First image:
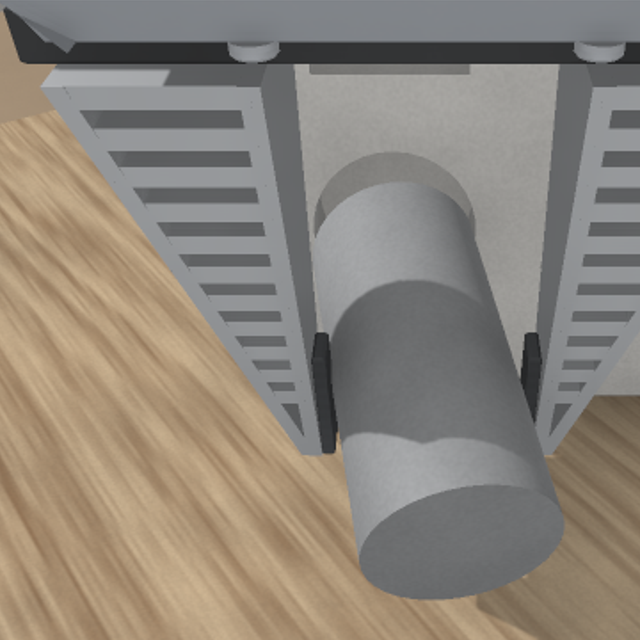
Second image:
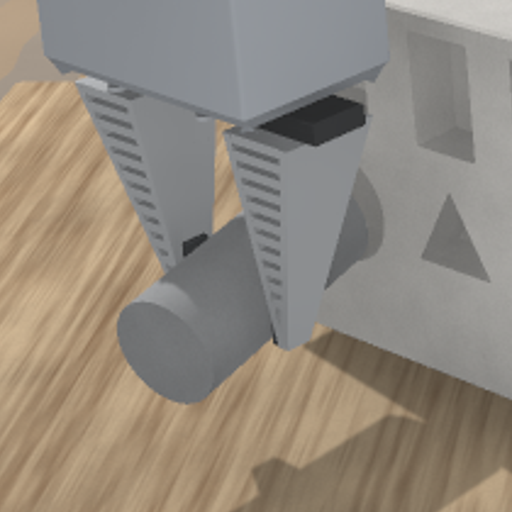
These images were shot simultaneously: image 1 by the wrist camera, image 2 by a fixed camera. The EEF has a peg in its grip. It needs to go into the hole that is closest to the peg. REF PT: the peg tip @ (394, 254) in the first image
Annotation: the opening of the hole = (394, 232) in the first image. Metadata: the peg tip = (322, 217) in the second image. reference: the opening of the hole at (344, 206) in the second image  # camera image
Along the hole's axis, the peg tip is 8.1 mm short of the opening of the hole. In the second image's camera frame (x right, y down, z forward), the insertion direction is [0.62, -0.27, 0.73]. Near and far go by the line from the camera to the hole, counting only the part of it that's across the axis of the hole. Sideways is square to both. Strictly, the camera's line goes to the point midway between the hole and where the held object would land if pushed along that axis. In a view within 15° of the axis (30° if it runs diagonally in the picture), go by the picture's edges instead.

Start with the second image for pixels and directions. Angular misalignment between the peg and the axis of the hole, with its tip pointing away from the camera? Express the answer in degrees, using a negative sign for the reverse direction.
5
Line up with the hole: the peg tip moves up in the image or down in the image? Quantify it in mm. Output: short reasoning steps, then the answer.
Tip at (322, 217), hole at (344, 206)
Gap along the axis ≈ 8.1 mm
Pushed straight in, it lands at (344, 206)
Its miss has a component of 0.1 px up in the image
Scale that way ≈ 3.68 px/mm
Offset = 0.1 / 3.68 = 0.0 mm
=> 0.0 mm
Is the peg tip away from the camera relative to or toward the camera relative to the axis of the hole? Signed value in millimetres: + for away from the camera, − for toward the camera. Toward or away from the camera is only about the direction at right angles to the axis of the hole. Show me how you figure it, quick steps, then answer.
The second image: tip at (322, 217), hole at (344, 206)
The first image: tip at (394, 254), hole at (394, 232)
Let g be the gap along the axis, d the offset away from the second image's camera, and s the offset downward in the second image
s ≈ 0.0 mm
In the second image it looks 6.5 mm out along the axis: 0.81 g + 0.59 d = 6.5
In the first image it looks 0.0 mm across the axis (right is positive): -0.82 d + 0.57 s = 0.0
Solving: g = 8.0 mm, d = 0.0 mm
=> 0.0
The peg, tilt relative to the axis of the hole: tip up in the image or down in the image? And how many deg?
up, 12°
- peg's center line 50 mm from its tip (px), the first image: (443, 465)
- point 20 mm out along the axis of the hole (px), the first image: (392, 291)
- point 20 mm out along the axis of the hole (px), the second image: (288, 233)
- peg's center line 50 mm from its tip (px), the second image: (203, 319)
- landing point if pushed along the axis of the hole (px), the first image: (395, 231)
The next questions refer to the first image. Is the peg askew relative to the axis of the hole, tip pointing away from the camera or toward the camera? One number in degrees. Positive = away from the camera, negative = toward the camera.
-7
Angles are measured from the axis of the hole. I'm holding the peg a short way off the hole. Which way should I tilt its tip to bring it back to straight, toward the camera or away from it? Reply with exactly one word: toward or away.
away
